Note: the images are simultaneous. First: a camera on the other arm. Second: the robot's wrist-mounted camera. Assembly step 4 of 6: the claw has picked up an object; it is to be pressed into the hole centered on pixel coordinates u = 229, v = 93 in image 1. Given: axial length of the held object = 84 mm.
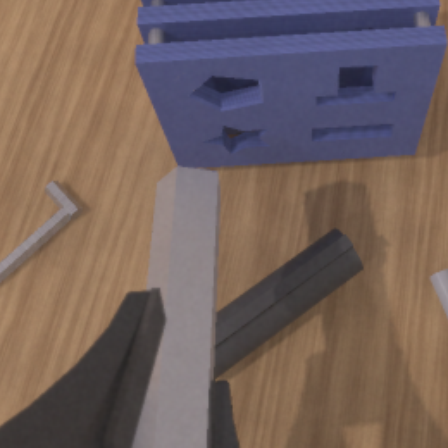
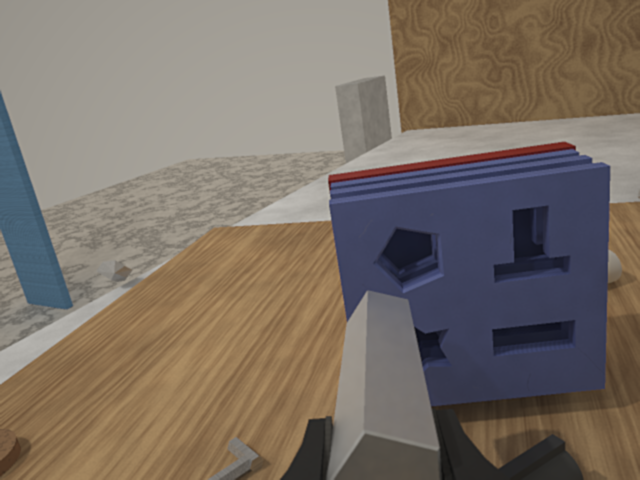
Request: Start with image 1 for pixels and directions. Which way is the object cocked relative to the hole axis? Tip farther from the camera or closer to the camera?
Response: farther
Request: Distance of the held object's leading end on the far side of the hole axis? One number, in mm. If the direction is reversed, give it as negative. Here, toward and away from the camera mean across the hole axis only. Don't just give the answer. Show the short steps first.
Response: Image 1: tip at (191, 181), hole at (229, 93)
Image 2: tip at (381, 320), hole at (411, 259)
Let g be the gap along the axis, d the offset away from image 1's camera, and s the offset to the right in image 1
s ≈ -12.5 mm
In image 1 it looks 28.4 mm out along the axis: 0.89 g + 0.45 d + 0.01 s = 28.4
In image 2 it looks 16.5 mm out along the axis: 0.38 g + 0.88 d + 0.27 s = 16.5
Solving: g = 26.4 mm, d = 11.2 mm
=> +11.2
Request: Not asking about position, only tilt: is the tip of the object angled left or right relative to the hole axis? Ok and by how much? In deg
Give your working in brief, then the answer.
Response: Tip at (191, 181)
50 mm back along its center line: (181, 336)
If it were straight, that would be at (189, 342)
The difference has a component of 7.9 px left
At about 3.46 px/mm, that's 7.9 / 3.46 = 2.3 mm
Its tail end leans asin(2.3 / 50) = 3° that way, so its tip points right
=> right, 3°
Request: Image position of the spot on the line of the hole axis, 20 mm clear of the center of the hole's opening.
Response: (230, 149)
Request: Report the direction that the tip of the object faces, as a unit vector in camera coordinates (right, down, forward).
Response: [-0.02, -0.77, 0.63]
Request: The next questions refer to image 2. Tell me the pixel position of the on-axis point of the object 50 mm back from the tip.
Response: (384, 393)
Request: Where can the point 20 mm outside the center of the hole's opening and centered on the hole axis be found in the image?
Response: (417, 281)
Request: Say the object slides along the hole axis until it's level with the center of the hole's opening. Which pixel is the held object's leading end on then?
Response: (376, 287)
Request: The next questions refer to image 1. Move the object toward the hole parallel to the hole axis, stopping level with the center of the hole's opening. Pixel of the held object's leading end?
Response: (192, 108)
